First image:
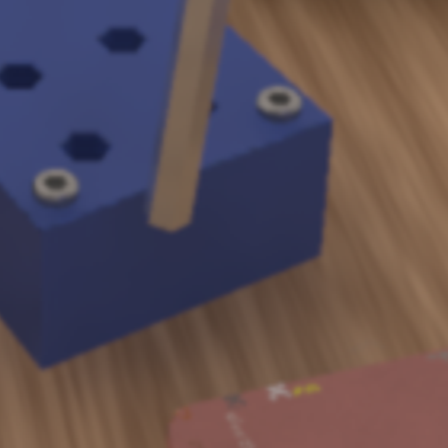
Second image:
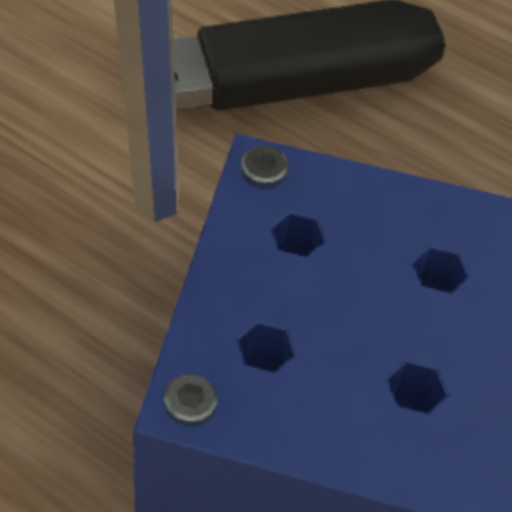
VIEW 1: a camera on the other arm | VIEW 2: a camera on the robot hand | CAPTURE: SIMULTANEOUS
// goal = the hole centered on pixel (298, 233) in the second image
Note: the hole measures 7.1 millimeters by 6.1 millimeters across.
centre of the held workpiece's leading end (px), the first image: [166, 218]
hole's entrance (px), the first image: [85, 145]
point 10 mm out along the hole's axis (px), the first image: [86, 88]
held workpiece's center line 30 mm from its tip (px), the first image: [199, 29]
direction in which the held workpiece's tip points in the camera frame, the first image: [-0.09, 0.86, 0.50]
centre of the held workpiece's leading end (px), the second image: [157, 203]
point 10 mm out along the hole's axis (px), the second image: [305, 187]
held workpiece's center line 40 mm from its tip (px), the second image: [144, 19]
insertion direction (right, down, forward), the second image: [0.01, 0.60, 0.80]
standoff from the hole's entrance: 1 mm
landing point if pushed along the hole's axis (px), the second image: [157, 205]
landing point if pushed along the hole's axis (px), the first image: [166, 221]
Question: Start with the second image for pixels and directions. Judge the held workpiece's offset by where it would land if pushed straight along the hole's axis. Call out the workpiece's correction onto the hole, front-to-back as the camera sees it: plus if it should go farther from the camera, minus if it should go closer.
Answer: -3 mm
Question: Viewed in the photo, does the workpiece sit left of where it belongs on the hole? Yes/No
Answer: Yes
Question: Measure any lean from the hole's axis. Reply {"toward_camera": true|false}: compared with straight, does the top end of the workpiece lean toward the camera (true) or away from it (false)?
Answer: {"toward_camera": true}
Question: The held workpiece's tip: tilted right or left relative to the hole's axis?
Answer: right
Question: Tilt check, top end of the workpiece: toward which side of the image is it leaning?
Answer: Left
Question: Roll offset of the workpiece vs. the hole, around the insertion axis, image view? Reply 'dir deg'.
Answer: cw 20
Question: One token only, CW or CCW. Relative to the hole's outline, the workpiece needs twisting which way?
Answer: CCW
